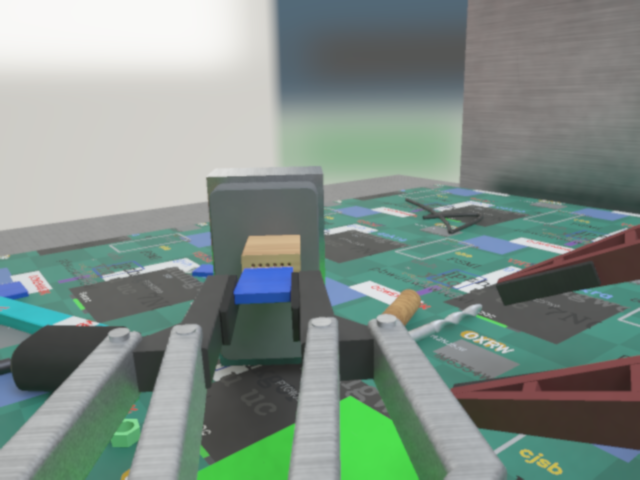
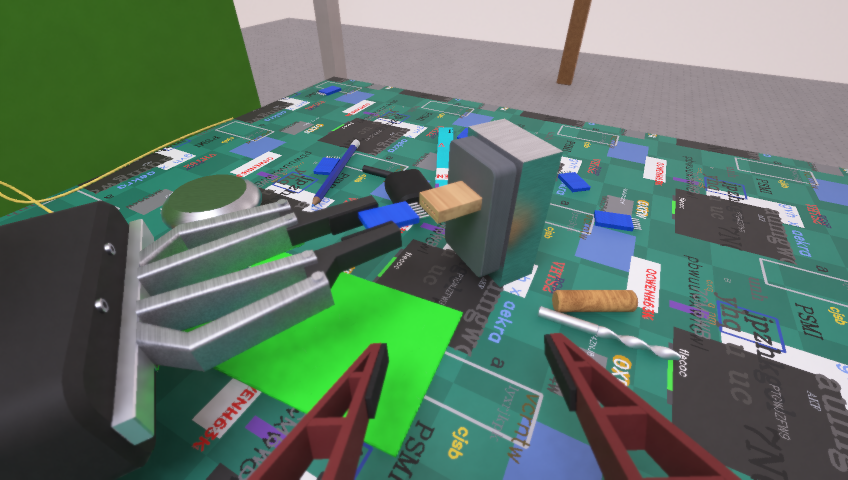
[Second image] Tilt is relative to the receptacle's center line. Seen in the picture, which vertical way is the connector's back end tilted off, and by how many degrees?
Up, 3°
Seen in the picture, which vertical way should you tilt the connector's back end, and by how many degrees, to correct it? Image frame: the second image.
Down, 3°
